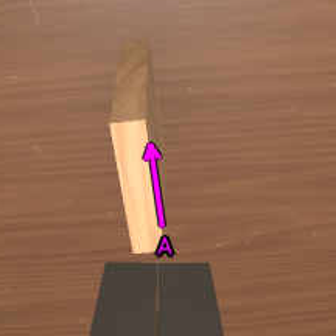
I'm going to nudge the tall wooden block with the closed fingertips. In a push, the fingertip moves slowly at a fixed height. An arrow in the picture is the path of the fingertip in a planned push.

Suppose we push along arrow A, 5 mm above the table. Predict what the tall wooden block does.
It slides along with almost no turn.
